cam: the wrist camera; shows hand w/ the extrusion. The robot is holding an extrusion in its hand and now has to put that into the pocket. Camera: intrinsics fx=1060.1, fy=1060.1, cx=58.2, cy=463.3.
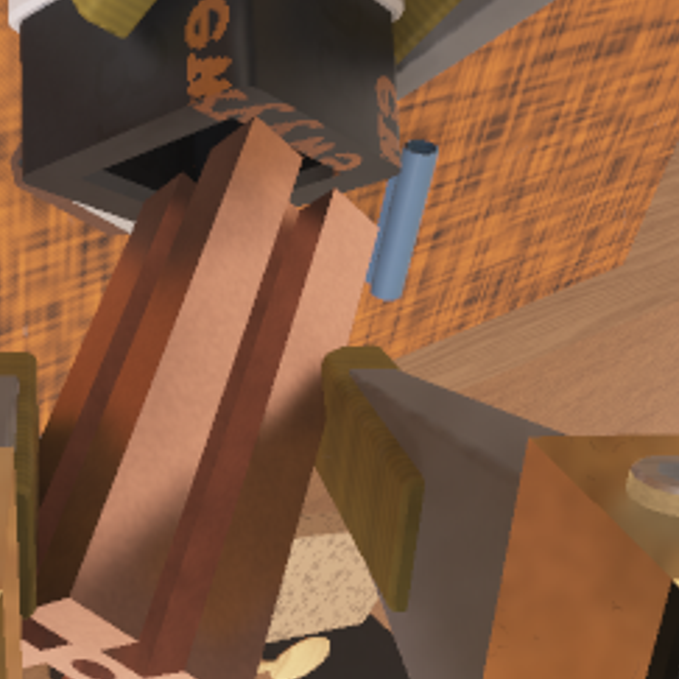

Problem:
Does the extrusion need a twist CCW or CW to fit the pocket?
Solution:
It needs a 14° twist CW.
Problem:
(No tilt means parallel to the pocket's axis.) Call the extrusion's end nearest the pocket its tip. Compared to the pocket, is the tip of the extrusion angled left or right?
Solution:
Right.
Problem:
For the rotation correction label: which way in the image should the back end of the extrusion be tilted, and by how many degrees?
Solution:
Right, 16°
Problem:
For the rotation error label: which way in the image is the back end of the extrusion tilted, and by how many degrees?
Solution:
Left, 16°
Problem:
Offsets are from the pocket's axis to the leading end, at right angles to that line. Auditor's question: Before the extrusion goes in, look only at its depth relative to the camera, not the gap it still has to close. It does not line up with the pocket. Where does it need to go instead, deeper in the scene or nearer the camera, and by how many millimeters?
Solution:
Deeper in the scene, 8.1 mm
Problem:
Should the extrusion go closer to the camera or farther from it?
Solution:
Farther
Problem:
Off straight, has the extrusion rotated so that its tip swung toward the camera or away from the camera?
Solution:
Away from the camera
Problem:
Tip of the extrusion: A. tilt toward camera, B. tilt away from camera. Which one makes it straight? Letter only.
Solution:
A
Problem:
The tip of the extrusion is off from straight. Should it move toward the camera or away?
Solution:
toward
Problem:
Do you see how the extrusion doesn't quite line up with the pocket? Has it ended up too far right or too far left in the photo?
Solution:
It's ended up too far right.
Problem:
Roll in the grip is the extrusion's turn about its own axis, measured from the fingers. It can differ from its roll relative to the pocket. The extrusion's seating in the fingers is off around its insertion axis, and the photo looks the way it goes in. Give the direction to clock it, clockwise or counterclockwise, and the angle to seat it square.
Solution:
counterclockwise, 35°
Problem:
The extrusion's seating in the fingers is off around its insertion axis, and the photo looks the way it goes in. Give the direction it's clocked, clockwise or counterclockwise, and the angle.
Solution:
clockwise, 35°
